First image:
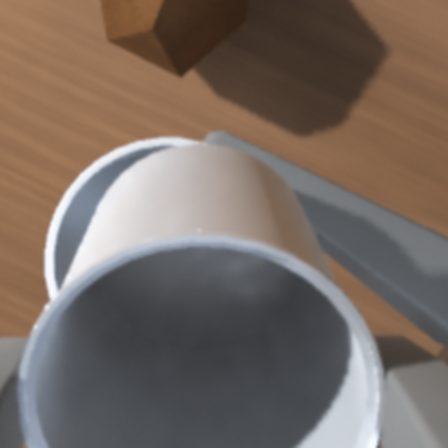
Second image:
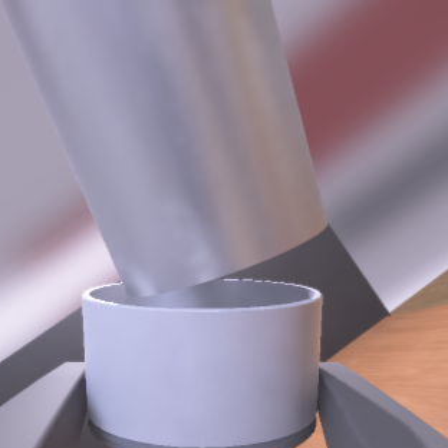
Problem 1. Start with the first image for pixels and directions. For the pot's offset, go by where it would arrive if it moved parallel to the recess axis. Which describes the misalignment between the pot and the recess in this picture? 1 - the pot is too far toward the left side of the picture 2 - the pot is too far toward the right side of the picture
2
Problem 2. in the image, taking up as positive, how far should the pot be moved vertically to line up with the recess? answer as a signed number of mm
-2.9 mm
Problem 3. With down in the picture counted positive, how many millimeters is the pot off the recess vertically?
-2.9 mm
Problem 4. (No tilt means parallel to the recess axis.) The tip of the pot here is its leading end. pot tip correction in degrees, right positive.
-8
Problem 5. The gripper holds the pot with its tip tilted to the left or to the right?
The tip is tilted to the right.
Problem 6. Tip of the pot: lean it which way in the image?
Left
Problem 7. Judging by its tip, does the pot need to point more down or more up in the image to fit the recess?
down
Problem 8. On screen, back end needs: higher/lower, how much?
Higher, 18°
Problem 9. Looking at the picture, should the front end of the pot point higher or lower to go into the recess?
lower
